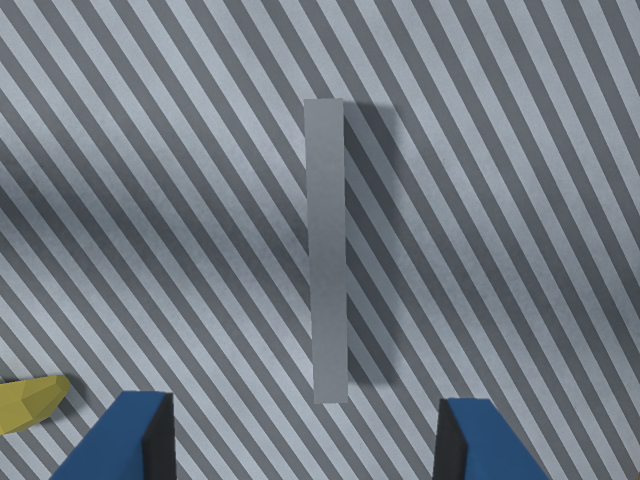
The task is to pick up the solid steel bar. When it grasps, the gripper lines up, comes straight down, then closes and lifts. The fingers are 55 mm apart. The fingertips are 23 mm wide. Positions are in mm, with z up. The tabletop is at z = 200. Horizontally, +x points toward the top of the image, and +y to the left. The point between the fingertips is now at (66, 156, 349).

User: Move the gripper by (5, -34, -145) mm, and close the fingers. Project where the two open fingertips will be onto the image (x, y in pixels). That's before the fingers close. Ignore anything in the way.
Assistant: (324, 247) and (436, 250)

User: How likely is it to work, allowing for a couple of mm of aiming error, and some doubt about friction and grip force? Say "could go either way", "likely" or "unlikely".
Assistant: unlikely

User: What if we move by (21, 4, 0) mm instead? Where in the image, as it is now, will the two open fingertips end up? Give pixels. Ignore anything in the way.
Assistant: (150, 349) and (421, 356)

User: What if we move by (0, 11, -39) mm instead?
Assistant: (175, 355) and (366, 360)
